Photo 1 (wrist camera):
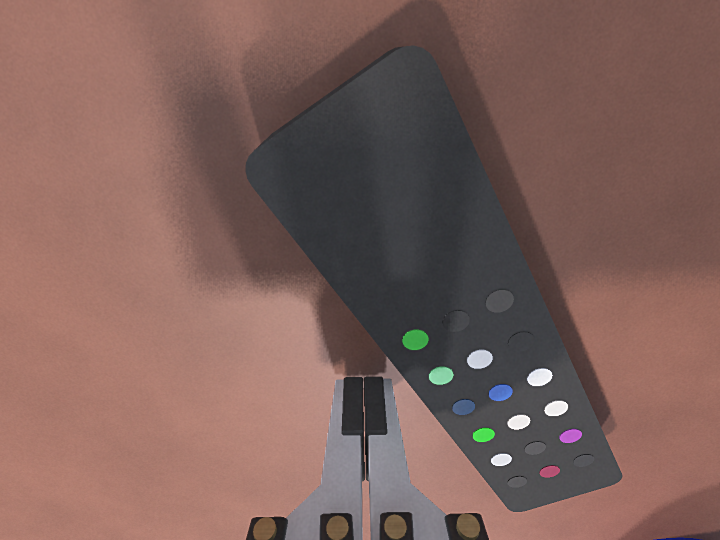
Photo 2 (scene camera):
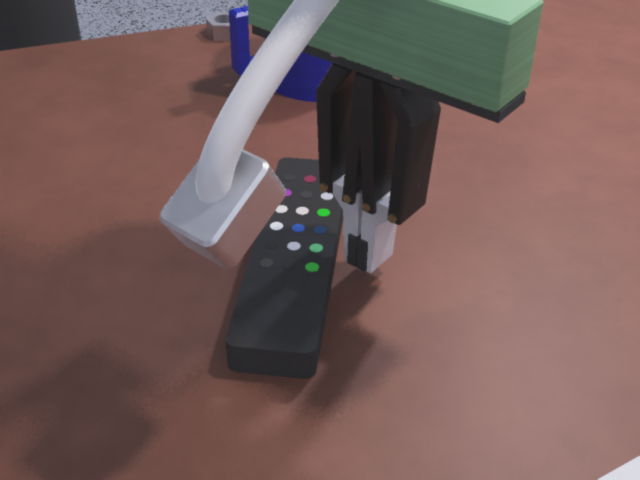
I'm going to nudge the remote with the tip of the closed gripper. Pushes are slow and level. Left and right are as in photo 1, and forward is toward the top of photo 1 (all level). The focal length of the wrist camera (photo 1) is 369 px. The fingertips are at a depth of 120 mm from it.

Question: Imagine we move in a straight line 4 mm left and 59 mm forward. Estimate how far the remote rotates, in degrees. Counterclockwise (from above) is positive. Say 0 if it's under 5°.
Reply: -12
